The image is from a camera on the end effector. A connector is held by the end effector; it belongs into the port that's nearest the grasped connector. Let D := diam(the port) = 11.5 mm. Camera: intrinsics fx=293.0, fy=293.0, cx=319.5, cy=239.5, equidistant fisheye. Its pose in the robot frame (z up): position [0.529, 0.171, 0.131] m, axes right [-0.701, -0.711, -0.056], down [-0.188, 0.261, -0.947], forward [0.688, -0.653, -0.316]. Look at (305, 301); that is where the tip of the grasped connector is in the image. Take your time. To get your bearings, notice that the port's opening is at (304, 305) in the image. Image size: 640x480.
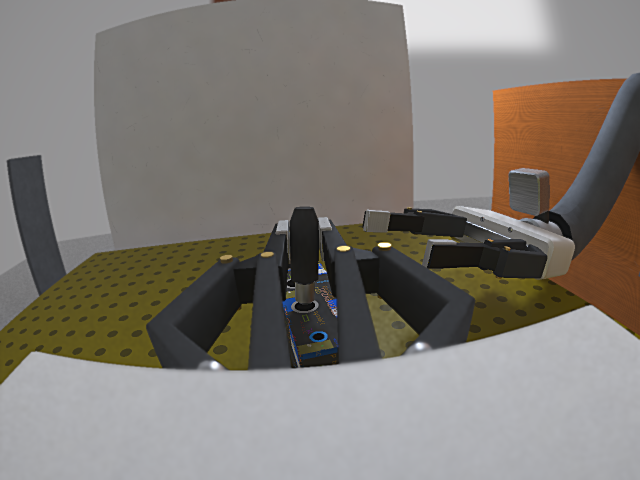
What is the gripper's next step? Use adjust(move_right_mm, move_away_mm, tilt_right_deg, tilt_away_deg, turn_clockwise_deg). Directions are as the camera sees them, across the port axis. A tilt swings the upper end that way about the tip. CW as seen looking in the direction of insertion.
adjust(-0.4, -0.5, -4, -4, 0)
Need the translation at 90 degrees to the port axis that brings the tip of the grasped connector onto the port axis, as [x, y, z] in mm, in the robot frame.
[-0.1, 0.6, 0.0]
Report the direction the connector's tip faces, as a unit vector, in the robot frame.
[-0.01, 0.09, -1.00]
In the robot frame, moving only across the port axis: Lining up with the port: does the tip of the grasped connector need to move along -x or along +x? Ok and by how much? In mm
0.1 mm -x
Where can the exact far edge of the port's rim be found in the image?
(304, 300)
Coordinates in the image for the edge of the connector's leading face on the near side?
(305, 304)
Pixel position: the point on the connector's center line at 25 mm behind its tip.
(304, 258)
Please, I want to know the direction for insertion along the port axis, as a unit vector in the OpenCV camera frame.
[0.06, 0.95, 0.32]
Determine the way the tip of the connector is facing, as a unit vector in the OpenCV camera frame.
[0.00, 0.97, 0.25]
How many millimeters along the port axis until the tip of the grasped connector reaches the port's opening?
2.5 mm
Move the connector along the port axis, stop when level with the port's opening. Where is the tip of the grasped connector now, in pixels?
(305, 305)
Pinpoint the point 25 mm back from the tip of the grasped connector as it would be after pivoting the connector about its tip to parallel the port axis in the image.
(301, 259)
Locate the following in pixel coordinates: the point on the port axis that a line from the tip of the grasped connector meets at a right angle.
(304, 301)
